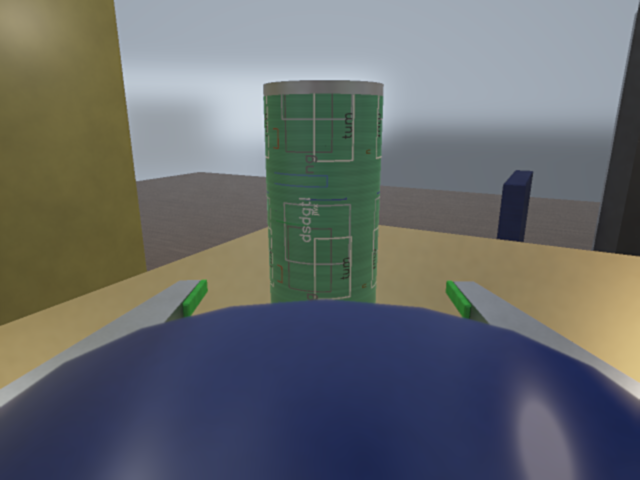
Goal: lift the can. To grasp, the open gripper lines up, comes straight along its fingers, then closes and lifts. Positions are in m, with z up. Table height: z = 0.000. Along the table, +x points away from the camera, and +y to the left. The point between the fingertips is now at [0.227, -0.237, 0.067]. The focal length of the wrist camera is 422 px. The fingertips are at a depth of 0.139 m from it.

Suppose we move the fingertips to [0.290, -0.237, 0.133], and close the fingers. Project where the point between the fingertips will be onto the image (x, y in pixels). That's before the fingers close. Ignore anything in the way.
[323, 87]

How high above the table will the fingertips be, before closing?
0.133 m

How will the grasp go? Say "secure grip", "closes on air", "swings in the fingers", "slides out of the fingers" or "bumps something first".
secure grip
